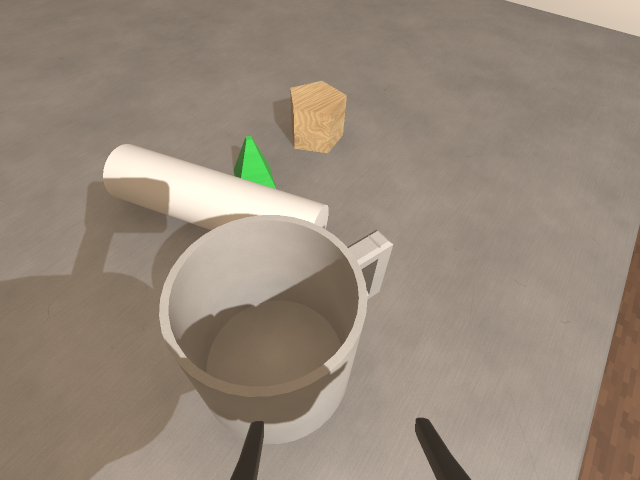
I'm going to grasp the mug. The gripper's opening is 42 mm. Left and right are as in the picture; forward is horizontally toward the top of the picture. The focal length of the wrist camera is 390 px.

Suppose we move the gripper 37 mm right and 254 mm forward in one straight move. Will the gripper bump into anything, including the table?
No
